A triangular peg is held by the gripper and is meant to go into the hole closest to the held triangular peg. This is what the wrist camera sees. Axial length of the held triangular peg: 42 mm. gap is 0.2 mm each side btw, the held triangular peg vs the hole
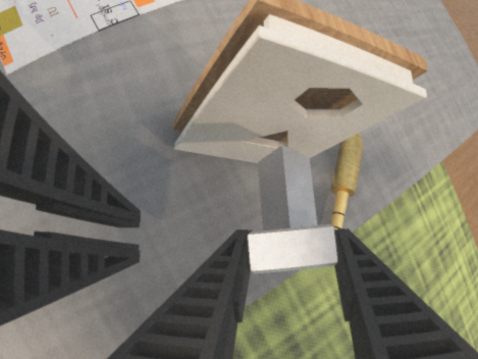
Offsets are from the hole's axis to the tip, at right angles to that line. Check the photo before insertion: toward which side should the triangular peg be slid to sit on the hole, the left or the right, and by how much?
The left, 3.9 mm
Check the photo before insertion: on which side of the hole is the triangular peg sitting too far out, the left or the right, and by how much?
The right, 3.9 mm
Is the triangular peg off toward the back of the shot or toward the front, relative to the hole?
Toward the front
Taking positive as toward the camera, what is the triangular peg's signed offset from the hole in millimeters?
+7.7 mm
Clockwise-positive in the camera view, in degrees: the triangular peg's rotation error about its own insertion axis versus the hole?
-30°
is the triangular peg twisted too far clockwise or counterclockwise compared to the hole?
counterclockwise
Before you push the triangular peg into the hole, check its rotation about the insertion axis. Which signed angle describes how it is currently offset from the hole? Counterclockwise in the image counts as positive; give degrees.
+30°
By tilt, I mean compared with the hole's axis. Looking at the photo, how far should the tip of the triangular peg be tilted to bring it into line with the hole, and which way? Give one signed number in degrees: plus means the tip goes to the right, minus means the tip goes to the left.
5°
